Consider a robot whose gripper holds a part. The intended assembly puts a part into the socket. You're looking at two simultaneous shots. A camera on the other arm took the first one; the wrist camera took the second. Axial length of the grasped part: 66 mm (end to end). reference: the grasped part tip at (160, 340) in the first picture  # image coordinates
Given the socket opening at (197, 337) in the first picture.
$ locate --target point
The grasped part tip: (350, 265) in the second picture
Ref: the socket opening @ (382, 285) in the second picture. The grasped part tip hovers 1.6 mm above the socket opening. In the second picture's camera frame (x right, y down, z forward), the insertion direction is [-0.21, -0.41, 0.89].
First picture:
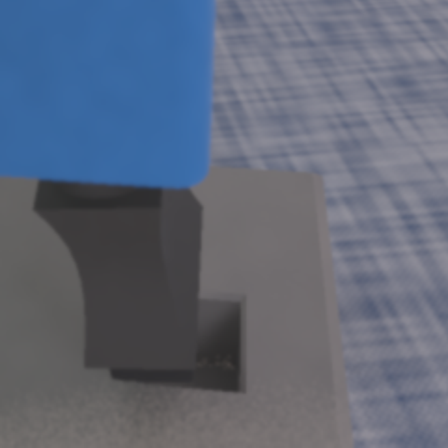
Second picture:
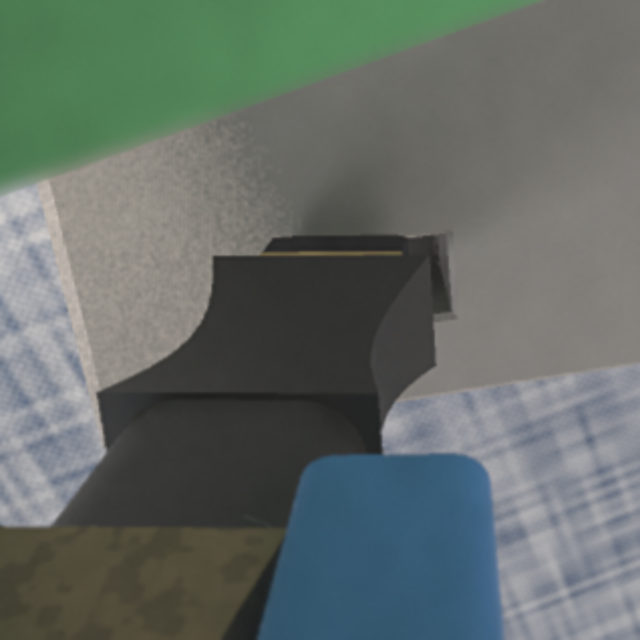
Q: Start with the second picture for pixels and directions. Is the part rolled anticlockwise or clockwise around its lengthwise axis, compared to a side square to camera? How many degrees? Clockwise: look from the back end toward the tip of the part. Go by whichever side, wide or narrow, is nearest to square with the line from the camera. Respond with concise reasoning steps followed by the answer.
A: Across its tip, its midline runs from (301, 265) to (399, 264)
Square to the camera, that would run from (305, 242) to (394, 287)
So it's rolled about 30° anticlockwise
Final answer: anticlockwise, 30°
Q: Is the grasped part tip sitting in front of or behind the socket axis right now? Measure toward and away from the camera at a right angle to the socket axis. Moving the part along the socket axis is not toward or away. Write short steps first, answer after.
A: The second picture: tip at (350, 265), socket at (382, 285)
The first picture: tip at (160, 340), socket at (197, 337)
Let g be the gap along the axis, d the offset away from the second picture's camera, and s the offset to the right in the second picture
s ≈ -2.6 mm
In the second picture it looks -2.3 mm out along the axis: 0.52 g + 0.86 d + 0.02 s = -2.3
In the first picture it looks -0.6 mm out along the axis: 0.74 g + 0.01 d + 0.68 s = -0.6
Solving: g = 1.6 mm, d = -3.6 mm
Final answer: in front
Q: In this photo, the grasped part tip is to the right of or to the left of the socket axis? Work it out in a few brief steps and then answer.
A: Tip at (350, 265), socket at (382, 285)
Gap along the axis ≈ 1.6 mm
Pushed straight in, it lands at (349, 256)
Its miss has a component of 28.5 px to the left
Scale that way ≈ 10.85 px/mm
Offset = 28.5 / 10.85 = 2.6 mm
Final answer: left
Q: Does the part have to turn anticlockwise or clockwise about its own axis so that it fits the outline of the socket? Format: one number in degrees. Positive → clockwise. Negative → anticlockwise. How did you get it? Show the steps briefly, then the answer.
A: Across its tip, its midline runs from (301, 265) to (399, 264)
Matched to the socket, that would run from (301, 266) to (399, 264)
So it's rolled about 1° clockwise
Final answer: -1
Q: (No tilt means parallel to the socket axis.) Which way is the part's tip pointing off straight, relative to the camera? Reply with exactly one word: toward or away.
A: away
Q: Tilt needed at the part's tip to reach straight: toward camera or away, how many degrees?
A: Toward, 8°
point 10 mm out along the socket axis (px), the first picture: (199, 258)
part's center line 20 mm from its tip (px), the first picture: (129, 212)
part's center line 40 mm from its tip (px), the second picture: (199, 548)
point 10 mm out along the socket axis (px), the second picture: (392, 344)
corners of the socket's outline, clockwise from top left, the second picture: (307, 254), (447, 235), (453, 314), (318, 334)
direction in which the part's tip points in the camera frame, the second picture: [0.05, -0.30, 0.95]
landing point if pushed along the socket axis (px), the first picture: (160, 353)
